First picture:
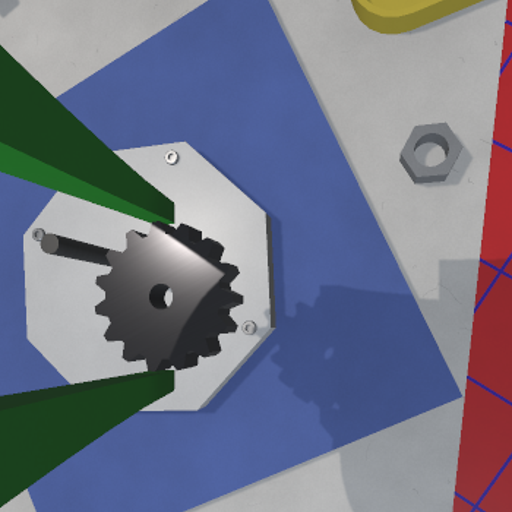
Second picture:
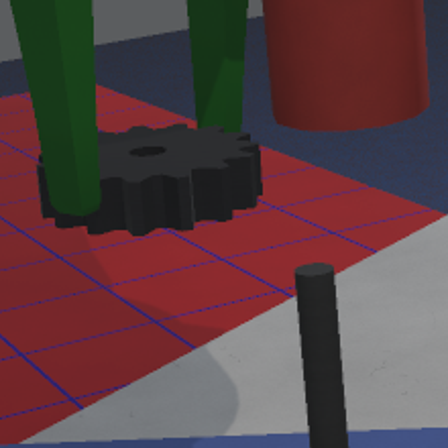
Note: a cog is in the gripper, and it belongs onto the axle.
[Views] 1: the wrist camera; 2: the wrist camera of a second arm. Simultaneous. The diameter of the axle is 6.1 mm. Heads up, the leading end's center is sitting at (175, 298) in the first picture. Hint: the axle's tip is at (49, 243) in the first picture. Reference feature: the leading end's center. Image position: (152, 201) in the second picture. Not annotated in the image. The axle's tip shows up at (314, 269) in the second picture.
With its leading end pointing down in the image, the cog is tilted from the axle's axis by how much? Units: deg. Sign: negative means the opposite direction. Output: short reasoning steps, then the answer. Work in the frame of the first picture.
Leading end at (175, 298)
10 mm back along its center line: (159, 296)
If it were straight, that would be at (160, 296)
The difference has a component of 0.3 px down in the image
At about 3.97 px/mm, that's 0.3 / 3.97 = 0.1 mm
Its tail end leans asin(0.1 / 10) = 1° that way, so its leading end points up in the image
Answer: -1
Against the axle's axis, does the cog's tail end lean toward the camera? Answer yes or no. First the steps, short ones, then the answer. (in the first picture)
If it were straight, the cog would be seen about 23° from end-on
It's seen about 25° from end-on
Its tail end leans 25 - 23 = 2° away from the camera, so its leading end points toward the camera
Answer: No
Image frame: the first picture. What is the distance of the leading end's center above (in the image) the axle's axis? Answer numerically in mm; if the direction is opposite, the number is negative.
-8.3
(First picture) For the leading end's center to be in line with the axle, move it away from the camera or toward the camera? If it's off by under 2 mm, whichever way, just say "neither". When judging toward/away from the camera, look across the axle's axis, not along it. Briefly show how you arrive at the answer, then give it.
The first picture: leading end at (175, 298), axle at (49, 243)
The second picture: leading end at (152, 201), axle at (314, 269)
Let g be the gap along the axis, d the offset away from the first picture's camera, and s the offset downward in the first picture
s ≈ 8.3 mm
In the first picture it looks -33.4 mm out along the axis: 0.59 g + 0.81 d - 0.03 s = -33.4
In the second picture it looks 14.0 mm out along the axis: 0.95 g - 0.21 d + 0.23 s = 14.0
Solving: g = 3.2 mm, d = -43.2 mm
Answer: Away
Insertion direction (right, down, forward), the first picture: [0.22, 0.00, 0.98]
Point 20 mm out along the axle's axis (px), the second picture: (303, 140)
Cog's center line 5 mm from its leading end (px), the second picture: (149, 174)
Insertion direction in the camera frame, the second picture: [0.10, 0.95, 0.30]
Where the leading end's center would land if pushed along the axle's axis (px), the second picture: (154, 220)
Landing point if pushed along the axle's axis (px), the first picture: (180, 298)
